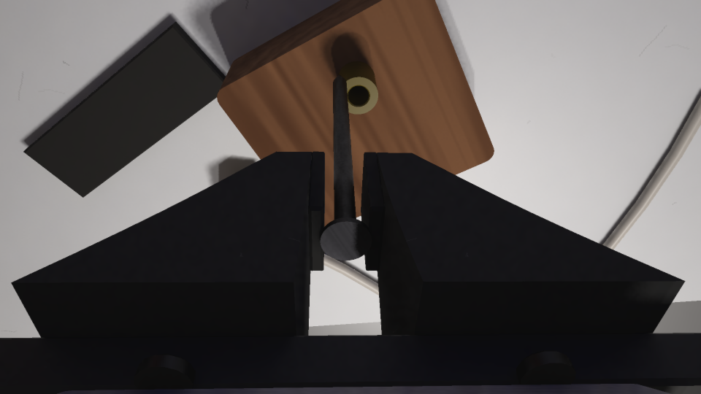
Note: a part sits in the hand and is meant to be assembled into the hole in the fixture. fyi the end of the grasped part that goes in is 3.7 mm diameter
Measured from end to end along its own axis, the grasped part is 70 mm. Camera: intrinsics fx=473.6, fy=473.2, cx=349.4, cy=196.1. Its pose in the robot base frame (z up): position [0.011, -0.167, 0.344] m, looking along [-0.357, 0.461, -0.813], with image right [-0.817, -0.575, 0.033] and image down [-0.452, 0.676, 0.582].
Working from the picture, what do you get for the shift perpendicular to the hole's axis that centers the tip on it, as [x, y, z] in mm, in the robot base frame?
[-8.2, 2.4, 0.0]

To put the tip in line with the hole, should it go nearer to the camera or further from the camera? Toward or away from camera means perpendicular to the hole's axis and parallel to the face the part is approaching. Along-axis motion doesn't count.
Further

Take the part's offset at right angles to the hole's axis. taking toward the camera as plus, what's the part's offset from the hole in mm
+7.0 mm

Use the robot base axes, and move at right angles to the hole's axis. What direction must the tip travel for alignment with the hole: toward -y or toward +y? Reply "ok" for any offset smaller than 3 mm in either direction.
ok

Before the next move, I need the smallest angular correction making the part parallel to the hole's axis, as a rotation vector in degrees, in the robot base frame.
[0, 0, 0]

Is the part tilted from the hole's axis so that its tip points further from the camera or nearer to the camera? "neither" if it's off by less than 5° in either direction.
neither

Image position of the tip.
(339, 75)

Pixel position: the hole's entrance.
(358, 96)

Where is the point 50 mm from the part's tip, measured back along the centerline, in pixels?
(343, 173)

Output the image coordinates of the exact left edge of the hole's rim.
(347, 97)

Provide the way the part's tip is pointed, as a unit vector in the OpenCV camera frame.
[-0.03, -0.58, 0.81]

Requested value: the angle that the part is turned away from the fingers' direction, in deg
0°

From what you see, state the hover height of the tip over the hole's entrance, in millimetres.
1.2 mm

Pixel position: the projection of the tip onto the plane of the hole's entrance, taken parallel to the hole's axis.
(339, 74)

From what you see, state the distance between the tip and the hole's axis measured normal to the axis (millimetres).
8.6 mm
